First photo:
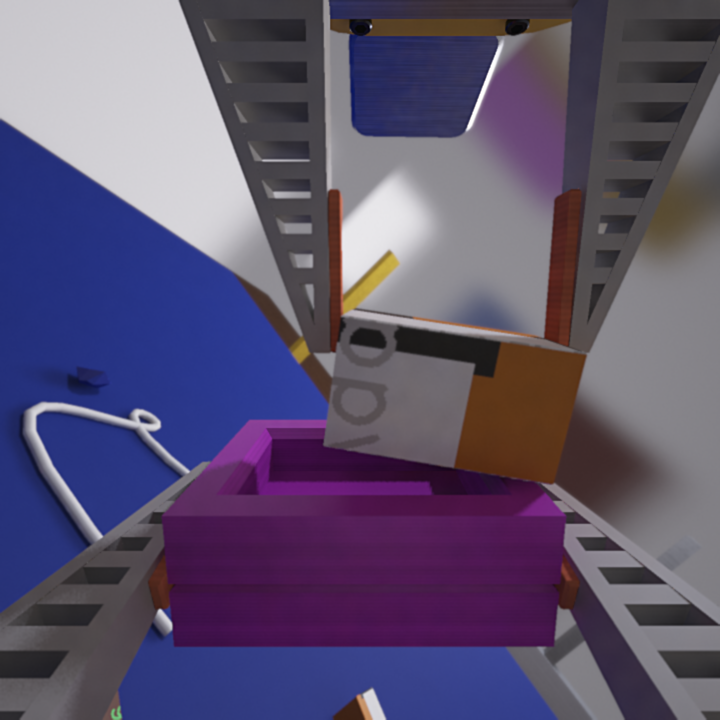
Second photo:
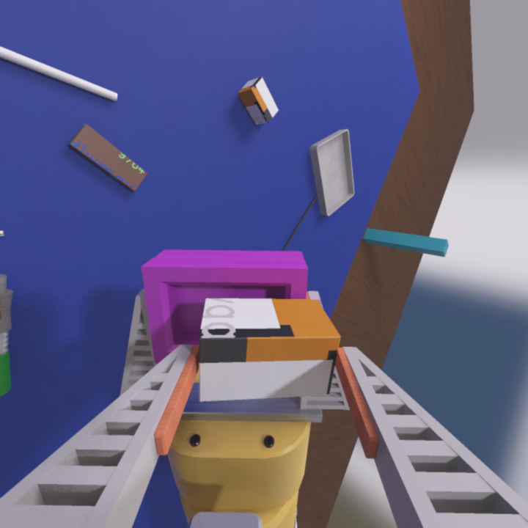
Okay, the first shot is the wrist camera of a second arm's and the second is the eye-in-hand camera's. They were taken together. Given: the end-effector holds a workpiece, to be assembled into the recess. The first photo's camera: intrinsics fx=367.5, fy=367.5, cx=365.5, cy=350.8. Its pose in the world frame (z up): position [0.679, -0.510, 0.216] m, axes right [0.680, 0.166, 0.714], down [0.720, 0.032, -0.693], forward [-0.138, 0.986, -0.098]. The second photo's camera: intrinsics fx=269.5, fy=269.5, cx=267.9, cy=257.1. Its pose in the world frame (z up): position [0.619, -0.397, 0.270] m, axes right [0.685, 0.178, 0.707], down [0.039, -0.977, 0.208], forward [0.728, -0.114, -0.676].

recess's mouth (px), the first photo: (364, 454)
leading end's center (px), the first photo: (430, 440)
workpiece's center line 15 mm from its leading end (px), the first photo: (443, 369)
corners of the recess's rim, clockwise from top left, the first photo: (271, 430), (457, 430), (495, 488), (232, 488)
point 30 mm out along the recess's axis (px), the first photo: (364, 307)
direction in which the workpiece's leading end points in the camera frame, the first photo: [-0.15, 0.97, 0.18]
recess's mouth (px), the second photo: (226, 319)
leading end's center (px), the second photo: (260, 324)
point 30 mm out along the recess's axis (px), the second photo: (209, 375)
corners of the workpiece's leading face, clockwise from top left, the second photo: (206, 297), (316, 299), (308, 348), (205, 350)
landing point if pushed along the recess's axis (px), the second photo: (261, 320)
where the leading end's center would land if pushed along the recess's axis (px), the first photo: (429, 455)

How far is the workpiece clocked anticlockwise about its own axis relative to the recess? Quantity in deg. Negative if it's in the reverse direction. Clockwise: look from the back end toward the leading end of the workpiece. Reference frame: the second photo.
-4

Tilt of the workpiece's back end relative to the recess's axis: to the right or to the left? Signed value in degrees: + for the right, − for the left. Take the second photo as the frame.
8

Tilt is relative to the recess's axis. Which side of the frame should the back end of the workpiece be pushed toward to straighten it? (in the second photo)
Left

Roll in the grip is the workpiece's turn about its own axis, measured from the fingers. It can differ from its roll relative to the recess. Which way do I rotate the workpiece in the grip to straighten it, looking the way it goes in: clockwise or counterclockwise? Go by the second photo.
counterclockwise

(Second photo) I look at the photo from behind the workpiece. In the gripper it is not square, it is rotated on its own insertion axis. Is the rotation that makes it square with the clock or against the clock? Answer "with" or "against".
against

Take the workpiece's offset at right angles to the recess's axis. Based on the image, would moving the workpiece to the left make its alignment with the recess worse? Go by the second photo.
No

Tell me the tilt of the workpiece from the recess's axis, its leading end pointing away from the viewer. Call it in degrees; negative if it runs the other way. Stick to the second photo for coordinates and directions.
0
